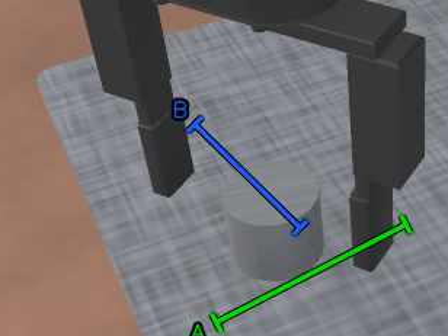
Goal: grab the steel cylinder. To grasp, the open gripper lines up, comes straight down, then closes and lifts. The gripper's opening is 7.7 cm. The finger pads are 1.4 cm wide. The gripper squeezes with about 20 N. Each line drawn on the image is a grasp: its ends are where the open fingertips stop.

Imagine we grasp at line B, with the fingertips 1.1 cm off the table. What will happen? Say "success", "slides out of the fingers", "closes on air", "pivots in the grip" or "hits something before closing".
hits something before closing
